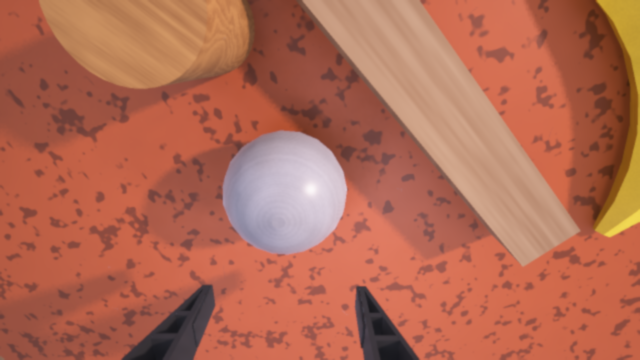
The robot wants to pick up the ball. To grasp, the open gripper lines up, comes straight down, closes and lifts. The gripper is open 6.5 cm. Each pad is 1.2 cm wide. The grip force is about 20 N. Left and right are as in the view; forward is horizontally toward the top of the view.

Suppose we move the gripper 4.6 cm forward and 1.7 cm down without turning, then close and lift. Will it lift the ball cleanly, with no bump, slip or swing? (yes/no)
yes
